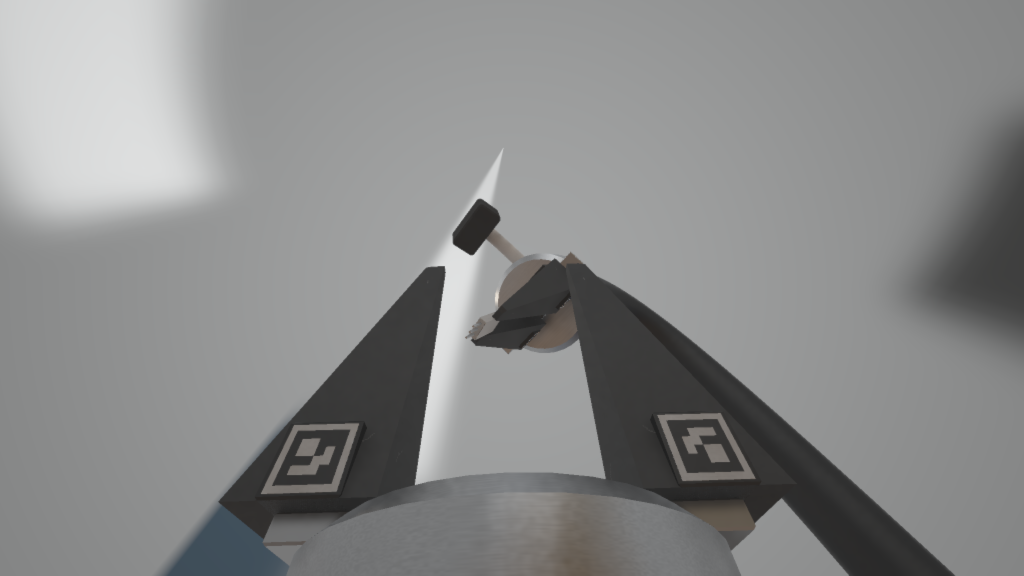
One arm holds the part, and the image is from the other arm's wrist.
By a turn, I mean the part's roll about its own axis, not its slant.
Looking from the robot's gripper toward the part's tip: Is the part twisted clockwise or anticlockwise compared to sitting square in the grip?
Clockwise
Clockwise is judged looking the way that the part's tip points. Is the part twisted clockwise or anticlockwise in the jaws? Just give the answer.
Clockwise
